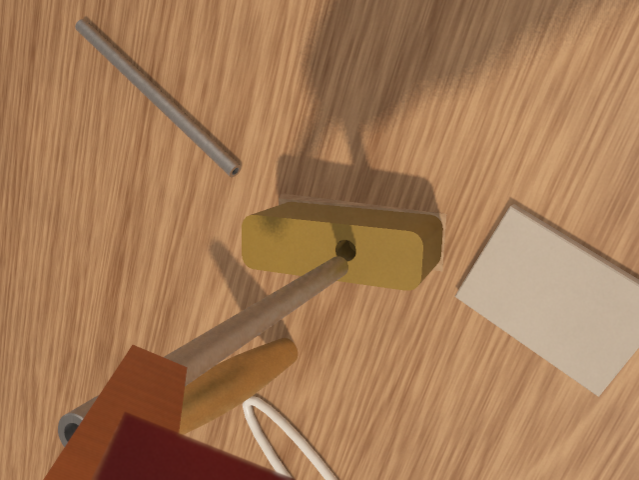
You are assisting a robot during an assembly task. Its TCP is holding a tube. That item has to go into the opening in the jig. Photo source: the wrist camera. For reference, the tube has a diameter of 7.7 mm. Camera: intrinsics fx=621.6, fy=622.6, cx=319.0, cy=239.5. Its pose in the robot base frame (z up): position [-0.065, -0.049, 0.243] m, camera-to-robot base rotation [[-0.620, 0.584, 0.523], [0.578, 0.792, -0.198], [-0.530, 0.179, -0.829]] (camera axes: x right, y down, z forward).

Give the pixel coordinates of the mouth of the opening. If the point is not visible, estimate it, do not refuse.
(345, 250)

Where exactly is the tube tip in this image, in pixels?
(338, 266)

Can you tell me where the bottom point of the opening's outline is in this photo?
(345, 261)

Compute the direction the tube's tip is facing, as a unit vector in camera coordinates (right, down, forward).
[0.36, -0.18, 0.91]

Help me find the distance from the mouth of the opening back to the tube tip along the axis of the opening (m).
0.0138

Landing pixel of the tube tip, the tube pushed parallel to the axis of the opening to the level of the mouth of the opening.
(351, 258)

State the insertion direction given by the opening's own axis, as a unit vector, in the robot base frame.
[0.12, -0.12, -0.99]

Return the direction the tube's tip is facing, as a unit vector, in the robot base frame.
[0.15, -0.11, -0.98]

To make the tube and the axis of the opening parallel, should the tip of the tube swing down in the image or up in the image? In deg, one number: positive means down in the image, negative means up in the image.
-1.5

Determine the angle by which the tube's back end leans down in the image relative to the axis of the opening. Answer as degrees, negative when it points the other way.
-1.5

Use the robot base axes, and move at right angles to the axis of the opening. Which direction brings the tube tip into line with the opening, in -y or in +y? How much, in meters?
0.0035 m -y

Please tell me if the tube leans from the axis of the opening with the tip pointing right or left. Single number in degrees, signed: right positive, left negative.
-0.9

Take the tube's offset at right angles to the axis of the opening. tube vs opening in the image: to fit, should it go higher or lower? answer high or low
high

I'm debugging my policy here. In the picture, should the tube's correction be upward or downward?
Upward
